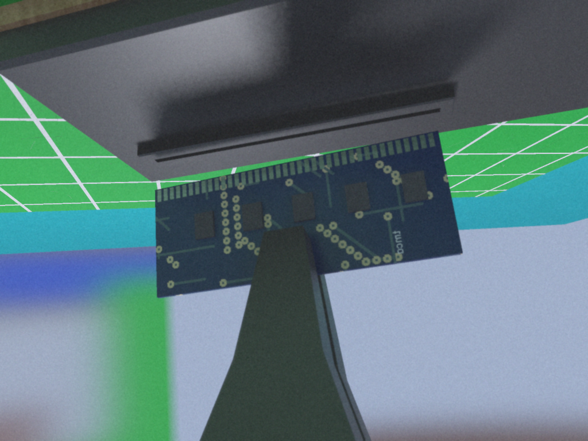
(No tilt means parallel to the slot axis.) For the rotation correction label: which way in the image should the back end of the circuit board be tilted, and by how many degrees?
Left, 2°

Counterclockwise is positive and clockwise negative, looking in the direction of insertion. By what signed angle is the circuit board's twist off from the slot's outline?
+3°

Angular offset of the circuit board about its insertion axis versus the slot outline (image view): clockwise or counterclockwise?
counterclockwise

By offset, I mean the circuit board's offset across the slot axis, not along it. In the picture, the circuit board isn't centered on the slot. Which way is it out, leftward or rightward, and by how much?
Leftward, 1.1 mm

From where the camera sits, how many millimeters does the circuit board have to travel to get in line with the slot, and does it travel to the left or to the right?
1.1 mm, to the right

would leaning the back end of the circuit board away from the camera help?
no

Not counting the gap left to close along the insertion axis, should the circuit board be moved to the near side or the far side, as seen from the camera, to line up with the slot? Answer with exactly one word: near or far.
near

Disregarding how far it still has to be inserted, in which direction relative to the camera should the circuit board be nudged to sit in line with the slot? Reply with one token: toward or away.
toward

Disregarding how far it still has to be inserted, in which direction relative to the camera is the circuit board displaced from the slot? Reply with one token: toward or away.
away
